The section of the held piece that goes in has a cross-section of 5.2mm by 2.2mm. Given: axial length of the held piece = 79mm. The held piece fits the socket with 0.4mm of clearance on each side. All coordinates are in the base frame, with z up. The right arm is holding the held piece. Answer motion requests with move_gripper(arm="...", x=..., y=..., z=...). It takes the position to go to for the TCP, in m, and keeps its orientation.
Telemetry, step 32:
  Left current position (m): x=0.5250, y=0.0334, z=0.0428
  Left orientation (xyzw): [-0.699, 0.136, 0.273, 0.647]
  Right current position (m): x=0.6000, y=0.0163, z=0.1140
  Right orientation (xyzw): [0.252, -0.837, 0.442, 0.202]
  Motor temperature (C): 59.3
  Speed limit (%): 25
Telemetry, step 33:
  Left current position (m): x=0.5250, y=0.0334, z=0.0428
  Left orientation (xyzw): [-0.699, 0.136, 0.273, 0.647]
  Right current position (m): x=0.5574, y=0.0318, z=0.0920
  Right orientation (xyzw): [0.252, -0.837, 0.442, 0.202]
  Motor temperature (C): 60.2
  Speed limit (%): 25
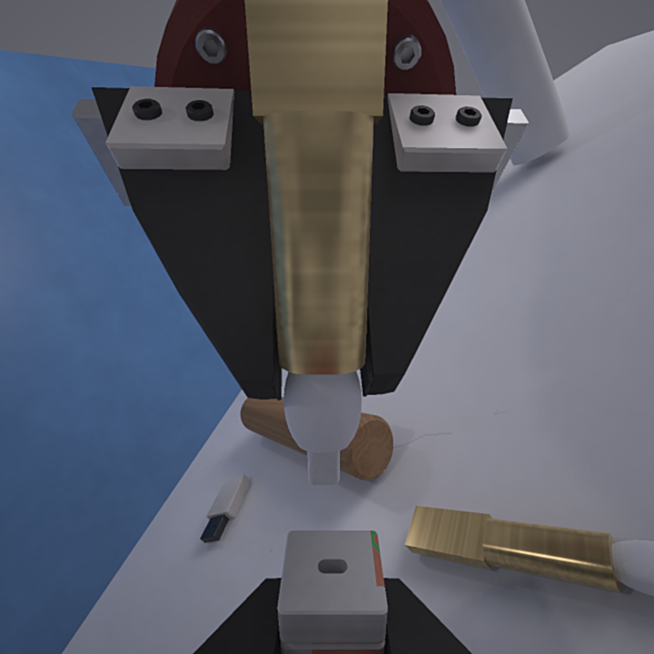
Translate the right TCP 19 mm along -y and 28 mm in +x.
move_gripper(arm="right", x=0.5854, y=0.0128, z=0.0920)

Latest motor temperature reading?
60.2 C
